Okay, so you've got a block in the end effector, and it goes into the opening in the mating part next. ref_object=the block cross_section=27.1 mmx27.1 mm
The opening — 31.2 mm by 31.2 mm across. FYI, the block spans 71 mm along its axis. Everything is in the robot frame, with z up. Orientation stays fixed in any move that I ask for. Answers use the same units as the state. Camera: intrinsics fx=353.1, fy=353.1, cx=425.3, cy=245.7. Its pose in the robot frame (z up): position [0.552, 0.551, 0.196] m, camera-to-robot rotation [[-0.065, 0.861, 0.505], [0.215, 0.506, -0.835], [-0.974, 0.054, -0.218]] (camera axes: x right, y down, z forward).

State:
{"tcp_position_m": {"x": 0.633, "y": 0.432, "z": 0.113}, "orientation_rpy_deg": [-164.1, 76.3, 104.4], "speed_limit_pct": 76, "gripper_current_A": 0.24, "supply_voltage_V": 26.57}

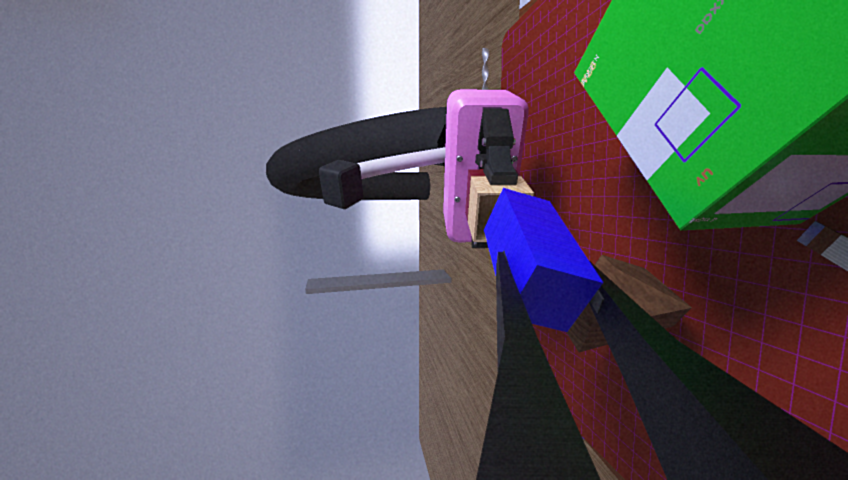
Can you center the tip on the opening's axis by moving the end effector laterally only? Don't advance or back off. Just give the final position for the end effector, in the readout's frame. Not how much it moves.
{"x": 0.646, "y": 0.432, "z": 0.113}
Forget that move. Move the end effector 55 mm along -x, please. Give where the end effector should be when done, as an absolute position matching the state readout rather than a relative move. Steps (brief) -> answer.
Now at {"x": 0.633, "y": 0.432, "z": 0.113}
Move by {"x": -0.055, "y": 0.000, "z": 0.000}
x: 0.633 - 0.055 = 0.578
y: 0.432 + 0.000 = 0.432
z: 0.113 + 0.000 = 0.113
Answer: {"x": 0.578, "y": 0.432, "z": 0.113}
